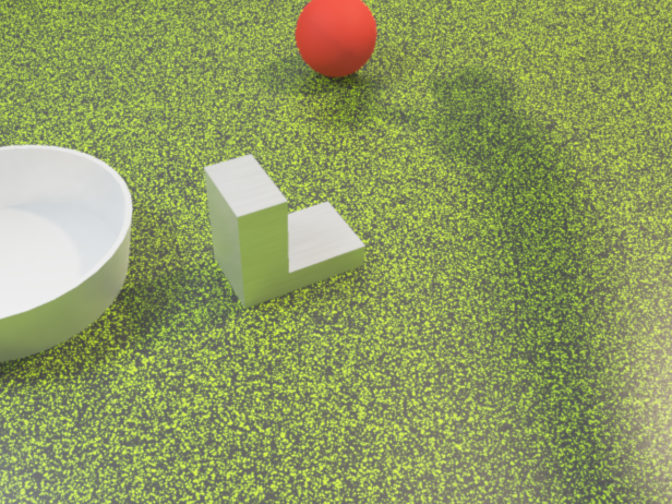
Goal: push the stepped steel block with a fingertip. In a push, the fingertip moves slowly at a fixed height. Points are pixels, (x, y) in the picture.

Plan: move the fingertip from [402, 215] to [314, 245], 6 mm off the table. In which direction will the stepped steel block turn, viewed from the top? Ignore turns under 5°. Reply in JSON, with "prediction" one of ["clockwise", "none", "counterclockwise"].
{"prediction": "none"}
